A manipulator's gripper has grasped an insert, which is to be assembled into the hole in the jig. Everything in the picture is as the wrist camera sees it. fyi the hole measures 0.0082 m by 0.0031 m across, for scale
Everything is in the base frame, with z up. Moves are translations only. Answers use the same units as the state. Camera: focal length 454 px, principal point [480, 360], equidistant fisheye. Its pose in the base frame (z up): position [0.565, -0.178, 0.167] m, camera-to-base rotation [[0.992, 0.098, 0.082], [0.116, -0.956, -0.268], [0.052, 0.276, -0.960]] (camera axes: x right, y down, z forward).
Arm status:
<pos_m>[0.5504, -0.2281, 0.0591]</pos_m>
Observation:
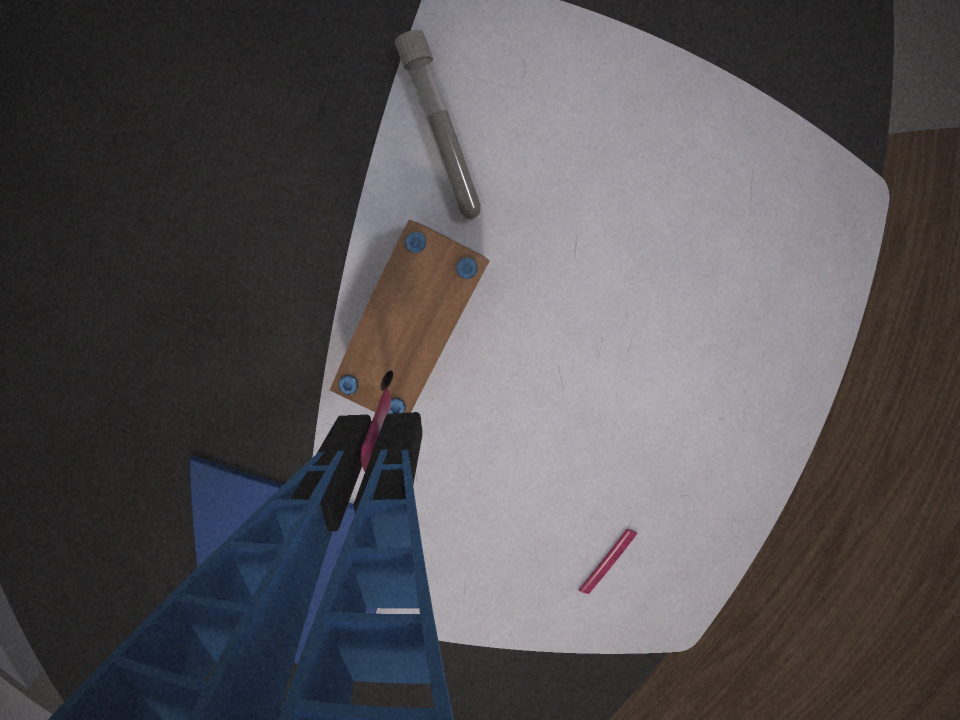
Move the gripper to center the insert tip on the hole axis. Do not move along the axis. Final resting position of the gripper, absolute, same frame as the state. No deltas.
[0.5485, -0.2260, 0.0591]
